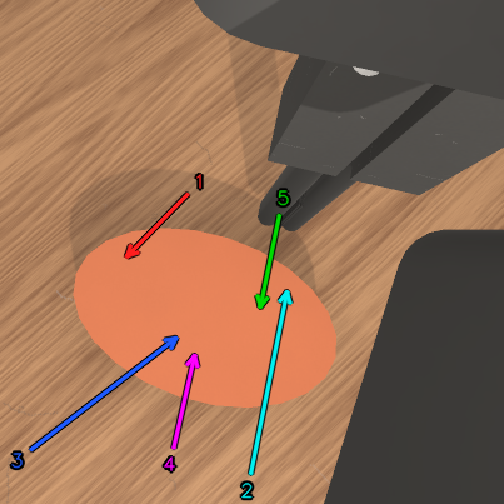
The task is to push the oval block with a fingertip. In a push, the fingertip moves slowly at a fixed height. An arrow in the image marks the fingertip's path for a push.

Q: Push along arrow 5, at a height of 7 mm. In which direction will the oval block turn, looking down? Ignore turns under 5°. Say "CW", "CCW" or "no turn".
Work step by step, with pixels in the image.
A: The push goes from (279, 215) to (260, 306).
In the image, it goes mostly down.
The center of mass is at (202, 316).
The push's line passes right of the center of mass.
Pushing down, right of the center of mass, turns it clockwise.
Answer: CW
